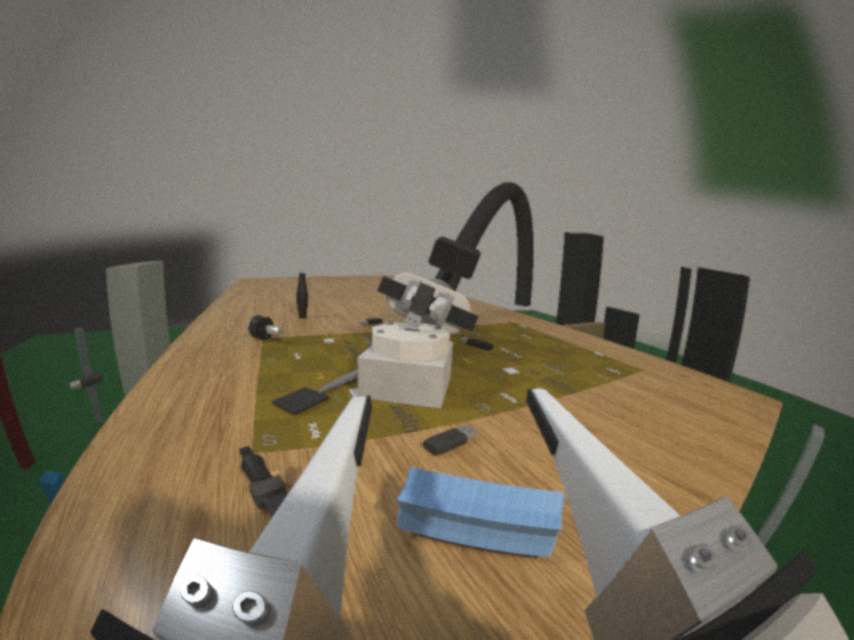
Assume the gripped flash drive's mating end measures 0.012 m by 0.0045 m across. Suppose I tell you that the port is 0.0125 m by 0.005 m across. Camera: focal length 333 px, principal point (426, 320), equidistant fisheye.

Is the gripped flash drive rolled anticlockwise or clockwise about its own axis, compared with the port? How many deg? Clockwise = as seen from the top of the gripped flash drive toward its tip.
Unclear from this view: somewhere between 29° clockwise and 17° anticlockwise. I'd look again from closer, or from another side.
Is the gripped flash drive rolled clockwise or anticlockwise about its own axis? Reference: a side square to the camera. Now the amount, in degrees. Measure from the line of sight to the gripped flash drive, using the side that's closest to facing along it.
Unclear from this view: probably between 50° clockwise and 4° clockwise. A closer look or another angle would help.
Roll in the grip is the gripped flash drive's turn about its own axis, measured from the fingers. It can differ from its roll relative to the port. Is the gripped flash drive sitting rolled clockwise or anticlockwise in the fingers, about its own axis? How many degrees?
Hard to tell from this view: probably between 28° clockwise and 18° anticlockwise. I'd look again from closer, or from another side.
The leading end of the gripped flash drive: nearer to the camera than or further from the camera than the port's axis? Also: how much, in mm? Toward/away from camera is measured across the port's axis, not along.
Hard to tell from this view: somewhere between 20.0 mm nearer and 1.0 mm further. I'd look again from closer, or from another side.
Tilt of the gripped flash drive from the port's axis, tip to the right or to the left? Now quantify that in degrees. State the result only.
left, 20°
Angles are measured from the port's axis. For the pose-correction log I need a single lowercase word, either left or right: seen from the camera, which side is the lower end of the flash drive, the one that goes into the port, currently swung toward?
left
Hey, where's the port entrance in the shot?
(412, 330)
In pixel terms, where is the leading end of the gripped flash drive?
(411, 326)
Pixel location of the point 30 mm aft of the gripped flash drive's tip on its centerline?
(424, 294)
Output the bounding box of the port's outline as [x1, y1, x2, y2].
[404, 328, 419, 331]
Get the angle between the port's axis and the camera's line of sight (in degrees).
76°
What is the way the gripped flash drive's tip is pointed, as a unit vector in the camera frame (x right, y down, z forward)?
[-0.39, 0.92, 0.07]
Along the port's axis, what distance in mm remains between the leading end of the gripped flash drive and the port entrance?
4.8 mm
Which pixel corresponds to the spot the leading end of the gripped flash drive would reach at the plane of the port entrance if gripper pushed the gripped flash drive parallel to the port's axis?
(410, 331)
